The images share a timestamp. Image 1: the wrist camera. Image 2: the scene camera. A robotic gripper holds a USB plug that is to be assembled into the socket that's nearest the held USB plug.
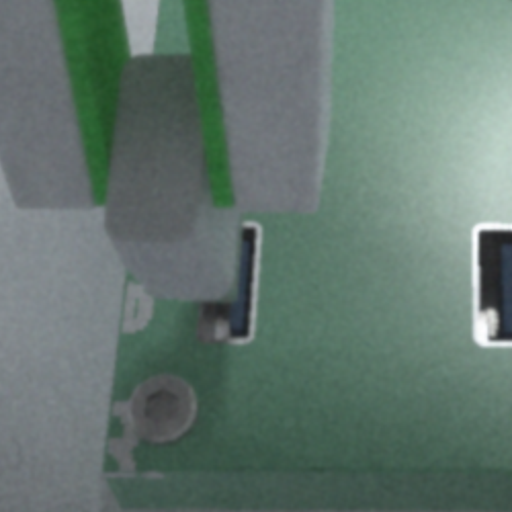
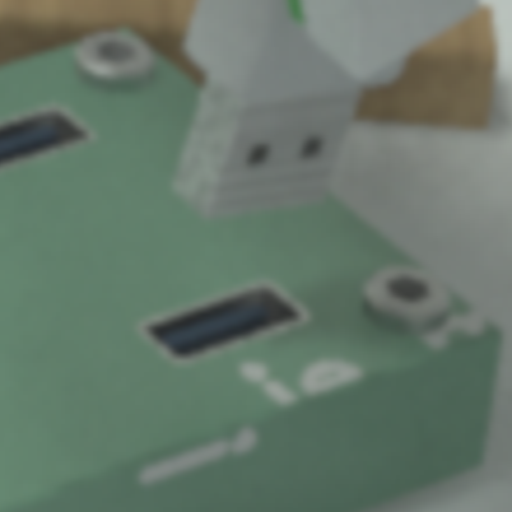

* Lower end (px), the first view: (218, 240)
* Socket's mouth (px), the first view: (229, 281)
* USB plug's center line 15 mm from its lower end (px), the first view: (191, 197)
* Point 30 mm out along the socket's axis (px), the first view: (201, 145)
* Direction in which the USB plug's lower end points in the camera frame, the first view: [0.04, 0.43, 0.90]
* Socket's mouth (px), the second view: (223, 322)
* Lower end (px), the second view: (247, 196)
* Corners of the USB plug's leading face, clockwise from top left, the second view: (169, 187), (289, 171), (324, 204), (203, 221)
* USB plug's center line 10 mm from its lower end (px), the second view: (283, 87)
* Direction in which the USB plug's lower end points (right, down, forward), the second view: [-0.21, 0.89, 0.41]
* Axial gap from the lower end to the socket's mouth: 11.7 mm
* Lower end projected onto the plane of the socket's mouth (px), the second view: (231, 319)
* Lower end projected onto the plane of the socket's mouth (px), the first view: (228, 288)
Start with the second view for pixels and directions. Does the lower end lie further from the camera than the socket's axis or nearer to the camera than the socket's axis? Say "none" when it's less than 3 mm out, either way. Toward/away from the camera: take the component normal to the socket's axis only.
none
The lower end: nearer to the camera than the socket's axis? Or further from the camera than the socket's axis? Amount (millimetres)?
0.5 mm further
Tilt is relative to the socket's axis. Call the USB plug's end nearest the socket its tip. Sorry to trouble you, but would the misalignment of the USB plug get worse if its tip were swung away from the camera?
No
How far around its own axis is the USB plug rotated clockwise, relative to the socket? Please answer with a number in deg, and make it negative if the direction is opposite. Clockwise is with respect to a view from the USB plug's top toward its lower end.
2
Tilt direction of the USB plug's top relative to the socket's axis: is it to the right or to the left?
Right
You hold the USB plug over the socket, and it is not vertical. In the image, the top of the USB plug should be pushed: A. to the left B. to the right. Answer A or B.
A
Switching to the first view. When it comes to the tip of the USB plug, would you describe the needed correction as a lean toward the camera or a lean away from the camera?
Toward
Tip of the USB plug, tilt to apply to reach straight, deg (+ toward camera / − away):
8°
